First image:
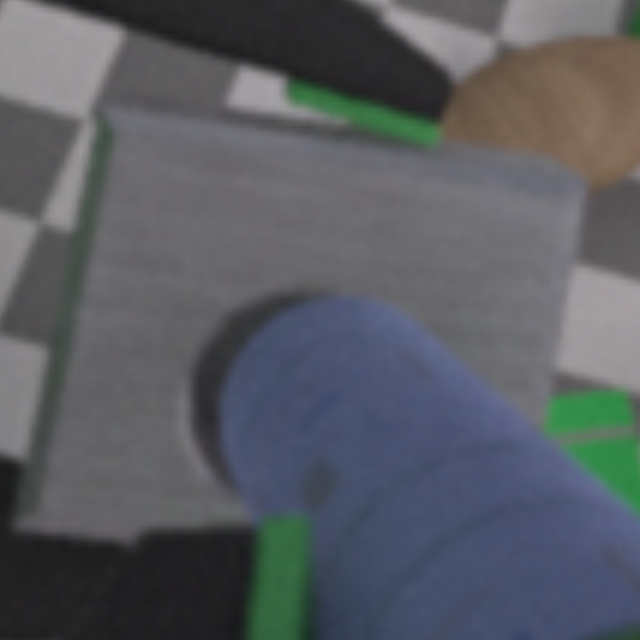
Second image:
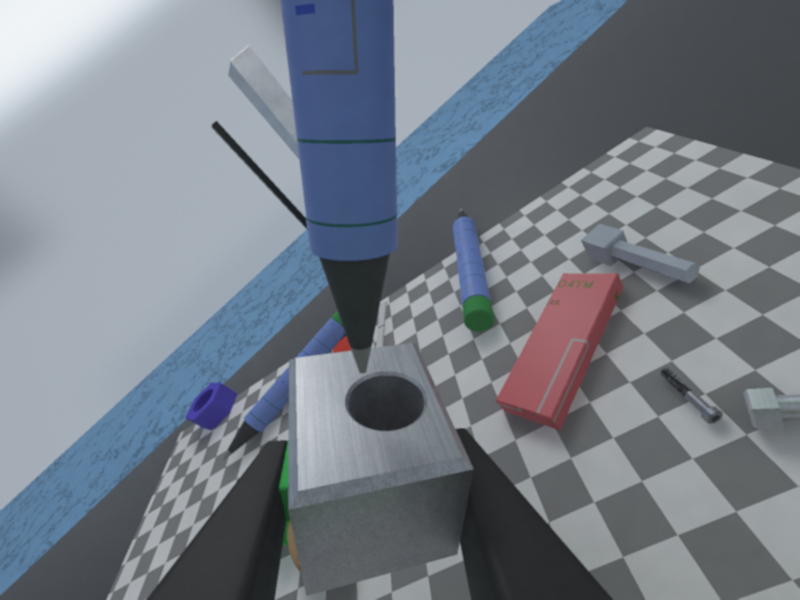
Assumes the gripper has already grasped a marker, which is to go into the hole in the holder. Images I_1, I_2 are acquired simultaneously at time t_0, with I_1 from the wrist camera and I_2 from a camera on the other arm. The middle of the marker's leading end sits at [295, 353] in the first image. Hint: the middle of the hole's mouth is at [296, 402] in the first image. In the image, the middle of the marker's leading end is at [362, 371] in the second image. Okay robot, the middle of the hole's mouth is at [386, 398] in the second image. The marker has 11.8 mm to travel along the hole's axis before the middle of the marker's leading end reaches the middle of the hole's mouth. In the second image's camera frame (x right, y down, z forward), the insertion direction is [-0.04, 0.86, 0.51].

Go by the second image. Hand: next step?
Tilt the marker's tail end 5° closer to the camera, pivoting on its leading end. Move the marker 6.0 mm right and 2.4 mm farther from the camera. Then slide it straight in.
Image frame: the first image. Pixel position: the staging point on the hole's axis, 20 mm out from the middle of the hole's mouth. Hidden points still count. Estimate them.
[297, 440]
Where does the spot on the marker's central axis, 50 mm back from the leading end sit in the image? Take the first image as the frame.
[367, 452]
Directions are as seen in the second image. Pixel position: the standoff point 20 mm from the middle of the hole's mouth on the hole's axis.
[387, 338]
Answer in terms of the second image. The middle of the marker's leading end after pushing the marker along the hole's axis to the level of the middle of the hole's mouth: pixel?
[363, 406]
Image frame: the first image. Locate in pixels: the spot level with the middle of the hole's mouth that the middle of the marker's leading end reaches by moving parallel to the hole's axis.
[294, 335]
